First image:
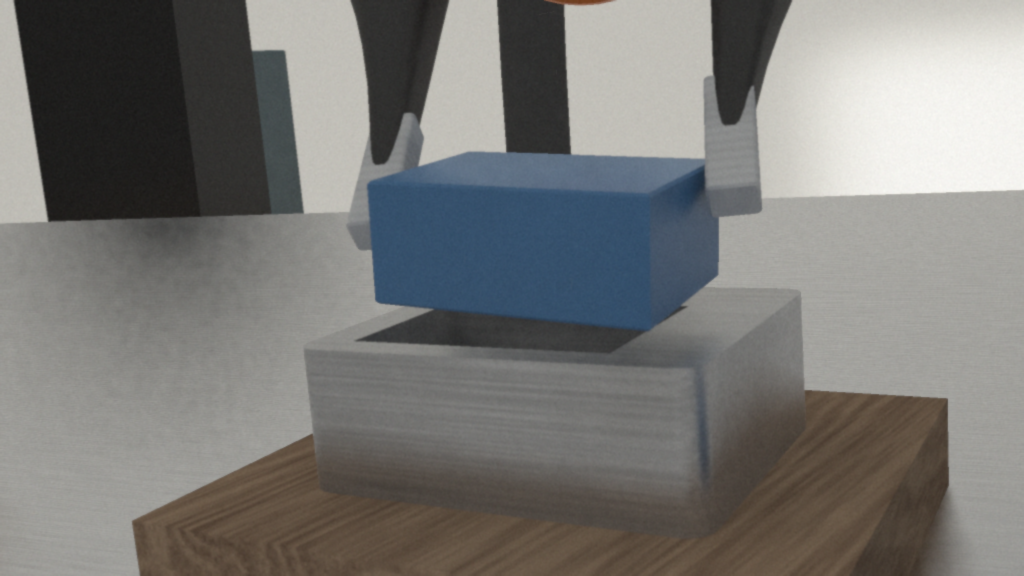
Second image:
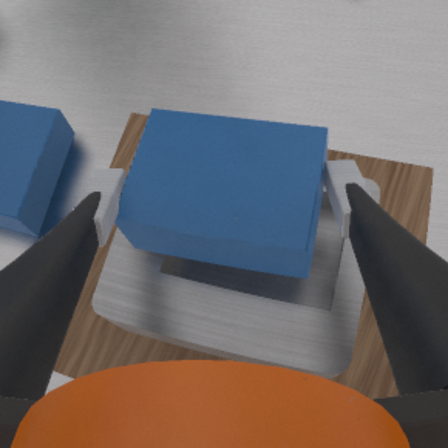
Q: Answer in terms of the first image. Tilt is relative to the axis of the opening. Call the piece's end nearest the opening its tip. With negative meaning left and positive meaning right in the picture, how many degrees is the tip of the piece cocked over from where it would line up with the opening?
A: -2°

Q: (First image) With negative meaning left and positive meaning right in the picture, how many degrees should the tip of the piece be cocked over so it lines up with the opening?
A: 2°

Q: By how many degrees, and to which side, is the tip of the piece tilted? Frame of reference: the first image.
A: 2° to the left

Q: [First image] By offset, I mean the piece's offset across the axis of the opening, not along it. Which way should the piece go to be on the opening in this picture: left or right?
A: left

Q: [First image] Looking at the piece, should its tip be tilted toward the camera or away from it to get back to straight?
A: toward

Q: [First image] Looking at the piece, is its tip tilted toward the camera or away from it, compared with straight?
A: away

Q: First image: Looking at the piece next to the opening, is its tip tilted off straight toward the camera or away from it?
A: Its tip is tilted off away from the camera.

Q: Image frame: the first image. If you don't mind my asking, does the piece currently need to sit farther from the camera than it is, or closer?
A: farther

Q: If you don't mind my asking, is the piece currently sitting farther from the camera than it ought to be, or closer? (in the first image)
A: closer

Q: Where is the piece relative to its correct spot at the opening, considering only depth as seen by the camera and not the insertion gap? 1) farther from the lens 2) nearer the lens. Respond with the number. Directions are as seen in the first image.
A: 2
